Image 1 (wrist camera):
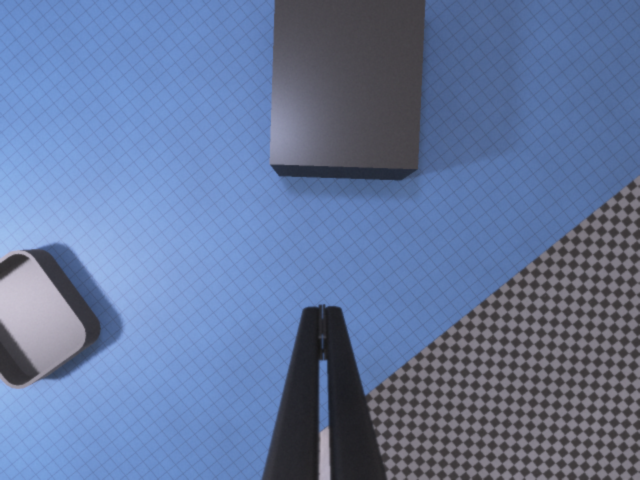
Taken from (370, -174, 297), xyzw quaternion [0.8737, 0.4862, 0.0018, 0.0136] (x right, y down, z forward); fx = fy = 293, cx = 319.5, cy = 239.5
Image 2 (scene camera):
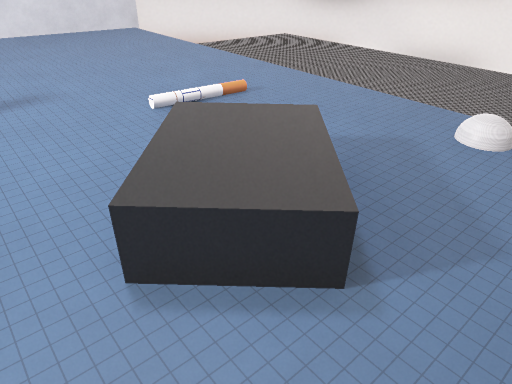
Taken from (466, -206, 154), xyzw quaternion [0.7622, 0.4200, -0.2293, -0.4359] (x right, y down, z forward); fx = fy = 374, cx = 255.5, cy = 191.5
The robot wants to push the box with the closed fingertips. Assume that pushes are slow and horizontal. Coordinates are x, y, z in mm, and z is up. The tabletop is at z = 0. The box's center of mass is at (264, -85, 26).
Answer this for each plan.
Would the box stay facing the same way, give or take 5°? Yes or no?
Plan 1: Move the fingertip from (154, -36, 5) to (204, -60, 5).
Yes
